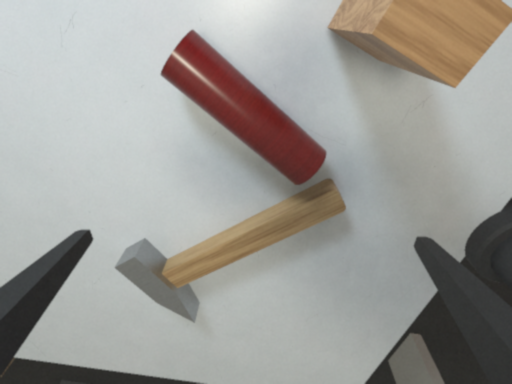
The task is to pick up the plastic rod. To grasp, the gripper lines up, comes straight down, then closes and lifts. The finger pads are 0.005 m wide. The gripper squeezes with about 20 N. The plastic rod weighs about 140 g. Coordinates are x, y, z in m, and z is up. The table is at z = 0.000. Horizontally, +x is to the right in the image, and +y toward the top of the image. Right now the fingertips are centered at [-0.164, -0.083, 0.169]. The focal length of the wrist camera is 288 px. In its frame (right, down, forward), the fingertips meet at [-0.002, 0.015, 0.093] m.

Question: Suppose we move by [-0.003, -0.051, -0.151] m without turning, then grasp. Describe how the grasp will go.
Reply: A finger catches its edge, and pushes it aside.

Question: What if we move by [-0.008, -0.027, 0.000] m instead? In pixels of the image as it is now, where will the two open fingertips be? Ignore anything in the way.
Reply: [91, 290] and [371, 297]

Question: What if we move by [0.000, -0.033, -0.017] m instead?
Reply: [134, 269] and [375, 274]

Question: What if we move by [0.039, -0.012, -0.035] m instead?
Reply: [225, 208] and [461, 212]

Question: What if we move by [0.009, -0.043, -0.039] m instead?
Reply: [172, 250] and [375, 254]
